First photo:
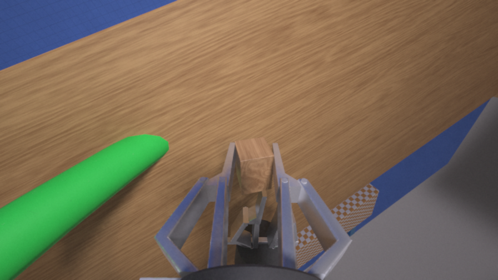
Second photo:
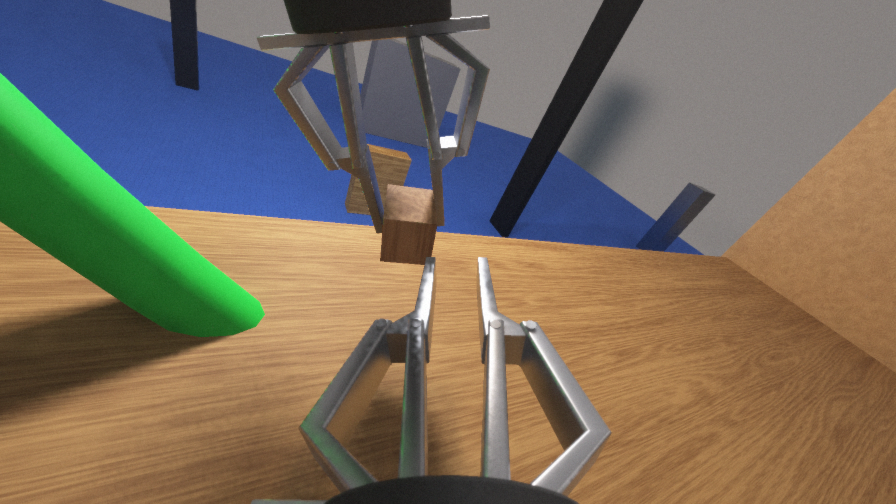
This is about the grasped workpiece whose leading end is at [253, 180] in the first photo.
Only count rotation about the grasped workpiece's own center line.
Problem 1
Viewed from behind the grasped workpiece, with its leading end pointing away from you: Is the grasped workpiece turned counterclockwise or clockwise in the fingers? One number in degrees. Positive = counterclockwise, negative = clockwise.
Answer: 15
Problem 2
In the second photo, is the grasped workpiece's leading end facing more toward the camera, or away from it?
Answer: toward
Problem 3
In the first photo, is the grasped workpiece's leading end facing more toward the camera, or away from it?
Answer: away
